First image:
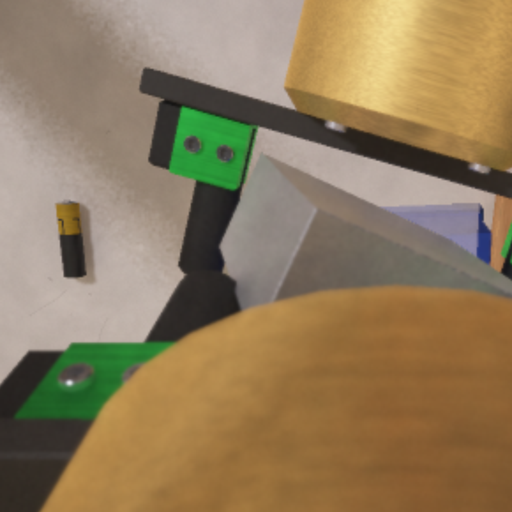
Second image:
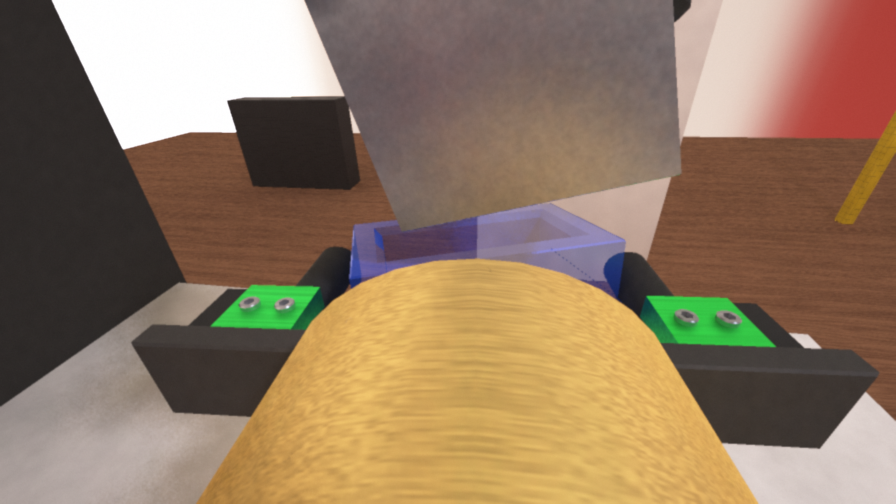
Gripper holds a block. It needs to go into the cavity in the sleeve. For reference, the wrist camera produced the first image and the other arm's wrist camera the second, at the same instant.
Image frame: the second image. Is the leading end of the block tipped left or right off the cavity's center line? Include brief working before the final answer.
Leading end at (526, 187)
30 mm back along its center line: (484, 16)
If it were straight, that would be at (532, 7)
The difference has a component of 48.3 px left
At about 6.17 px/mm, that's 48.3 / 6.17 = 7.8 mm
Its tail end leans asin(7.8 / 30) = 15° that way, so its leading end points right
So: right

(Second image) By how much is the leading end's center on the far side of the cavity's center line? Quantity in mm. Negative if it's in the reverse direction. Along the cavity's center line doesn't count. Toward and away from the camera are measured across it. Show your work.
The second image: leading end at (526, 187), cavity at (474, 231)
The first image: leading end at (341, 242), cavity at (361, 308)
Let g be the gap along the axis, d the offset away from the second image's camera, and s the offset to the right in the second image
s ≈ 11.8 mm
In the second image it looks 8.4 mm out along the axis: 0.95 g + 0.33 d - 0.02 s = 8.4
In the first image it looks -14.7 mm out along the axis: 0.4 g + 0.85 d - 0.35 s = -14.7
Solving: g = 16.0 mm, d = -20.0 mm
So: -20.0

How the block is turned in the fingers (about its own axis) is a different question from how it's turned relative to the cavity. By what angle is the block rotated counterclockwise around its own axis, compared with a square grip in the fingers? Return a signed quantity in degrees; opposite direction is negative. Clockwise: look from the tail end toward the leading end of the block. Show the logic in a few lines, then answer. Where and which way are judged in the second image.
Across its leading end, its midline runs from (419, 211) to (664, 156)
Square in the fingers, that would run from (413, 232) to (633, 144)
So it's rolled about 29° clockwise
So: -29

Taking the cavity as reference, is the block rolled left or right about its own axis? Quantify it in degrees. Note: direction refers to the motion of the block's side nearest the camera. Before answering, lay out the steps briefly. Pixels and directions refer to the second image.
Across its leading end, its midline runs from (419, 211) to (664, 156)
Matched to the cavity, that would run from (413, 232) to (633, 144)
So it's rolled about 29° left
So: 29° left

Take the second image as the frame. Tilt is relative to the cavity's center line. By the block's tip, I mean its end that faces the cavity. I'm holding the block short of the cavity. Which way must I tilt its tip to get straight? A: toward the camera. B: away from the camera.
A

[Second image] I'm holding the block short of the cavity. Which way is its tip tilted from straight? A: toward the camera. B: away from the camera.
B

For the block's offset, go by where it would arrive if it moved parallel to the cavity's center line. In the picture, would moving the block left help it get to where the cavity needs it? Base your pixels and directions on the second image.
Yes

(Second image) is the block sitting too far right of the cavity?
yes
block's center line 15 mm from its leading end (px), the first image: (362, 264)
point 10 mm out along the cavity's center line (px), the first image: (363, 325)
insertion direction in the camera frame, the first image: [-0.02, -0.37, 0.93]
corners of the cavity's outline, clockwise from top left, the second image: (381, 229), (539, 211), (578, 233), (385, 258)
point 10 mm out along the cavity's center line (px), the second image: (473, 194)
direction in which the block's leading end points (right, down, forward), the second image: [0.31, 0.85, 0.41]
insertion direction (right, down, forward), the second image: [0.05, 0.92, 0.38]
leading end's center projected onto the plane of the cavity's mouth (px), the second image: (523, 261)
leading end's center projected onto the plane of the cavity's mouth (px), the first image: (341, 222)

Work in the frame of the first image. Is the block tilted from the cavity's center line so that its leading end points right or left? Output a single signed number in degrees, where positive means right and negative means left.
-16

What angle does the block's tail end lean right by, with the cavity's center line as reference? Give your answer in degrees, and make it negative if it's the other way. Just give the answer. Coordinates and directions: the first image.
16
